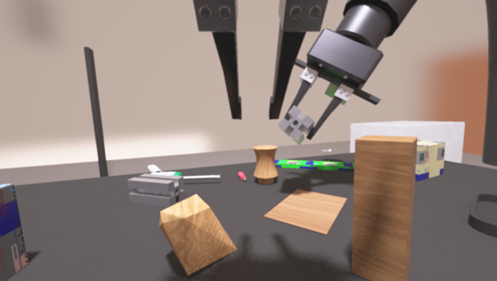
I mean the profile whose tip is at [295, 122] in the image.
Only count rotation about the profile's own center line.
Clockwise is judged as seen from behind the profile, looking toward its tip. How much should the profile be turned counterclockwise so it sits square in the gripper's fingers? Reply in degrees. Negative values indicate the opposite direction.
-8

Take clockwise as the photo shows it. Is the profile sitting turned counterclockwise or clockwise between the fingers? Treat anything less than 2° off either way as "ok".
Clockwise

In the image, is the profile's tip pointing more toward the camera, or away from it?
Toward
